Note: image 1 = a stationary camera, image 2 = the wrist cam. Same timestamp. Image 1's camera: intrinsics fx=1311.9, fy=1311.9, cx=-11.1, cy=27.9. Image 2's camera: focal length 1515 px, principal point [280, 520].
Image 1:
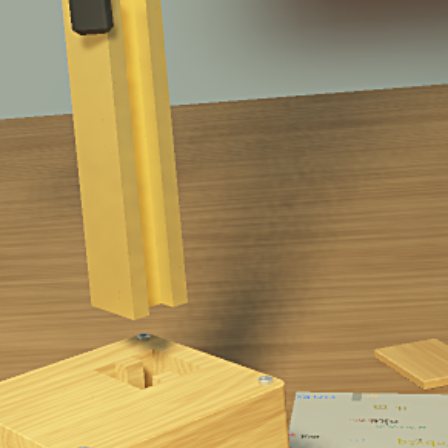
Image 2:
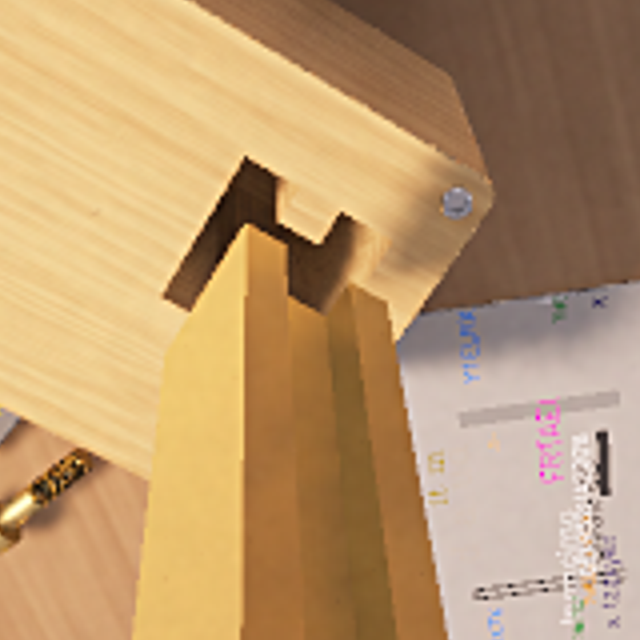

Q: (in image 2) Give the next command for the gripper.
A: It's lined up and straight, so guide it straight in.
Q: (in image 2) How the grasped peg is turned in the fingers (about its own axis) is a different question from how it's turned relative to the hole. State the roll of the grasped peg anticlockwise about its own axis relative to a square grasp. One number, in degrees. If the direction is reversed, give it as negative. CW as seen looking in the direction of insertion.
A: -31
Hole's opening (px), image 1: [147, 368]
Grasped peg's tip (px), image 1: [139, 304]
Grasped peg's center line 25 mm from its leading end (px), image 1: [132, 234]
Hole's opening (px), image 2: [275, 269]
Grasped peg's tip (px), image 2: [275, 328]
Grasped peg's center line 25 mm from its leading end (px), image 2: [277, 408]
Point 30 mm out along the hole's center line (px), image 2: [278, 350]
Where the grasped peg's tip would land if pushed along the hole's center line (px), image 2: [273, 265]
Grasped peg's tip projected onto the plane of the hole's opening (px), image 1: [145, 368]
